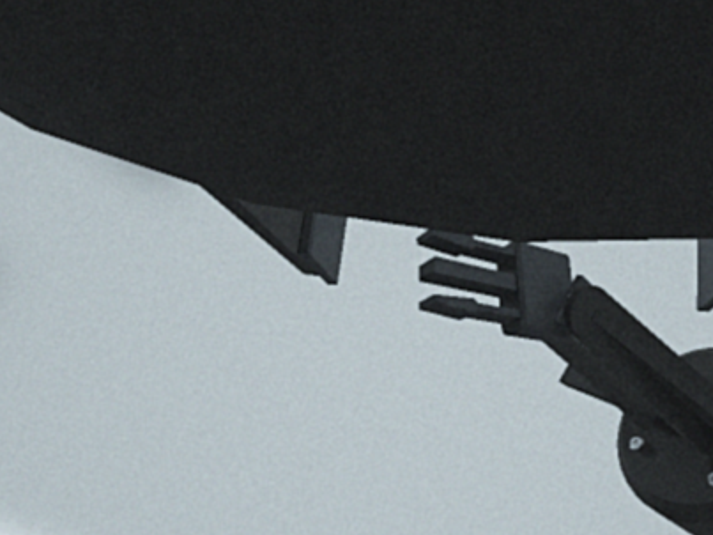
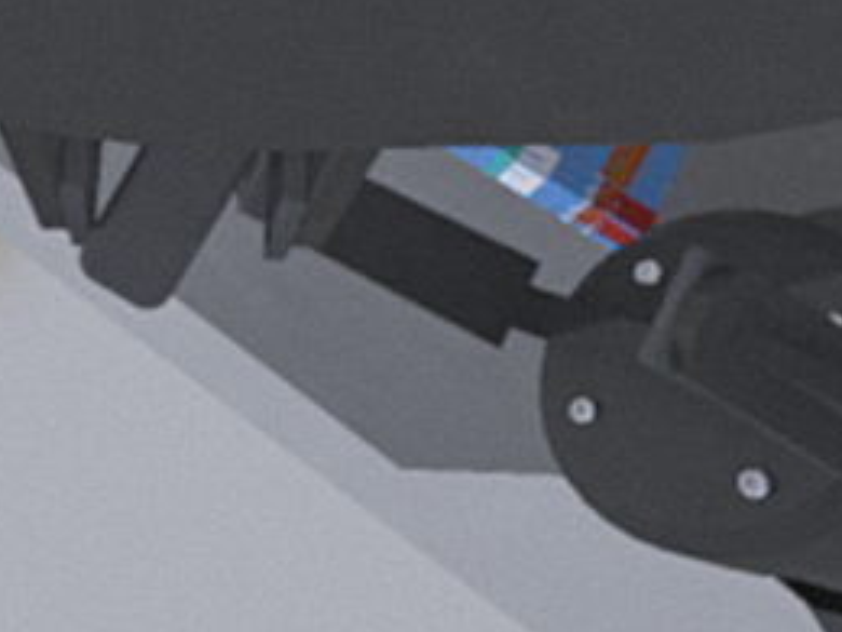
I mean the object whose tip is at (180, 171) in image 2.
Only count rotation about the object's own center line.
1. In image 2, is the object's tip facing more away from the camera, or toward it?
Away

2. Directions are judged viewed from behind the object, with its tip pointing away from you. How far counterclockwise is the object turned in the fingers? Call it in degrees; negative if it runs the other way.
-27
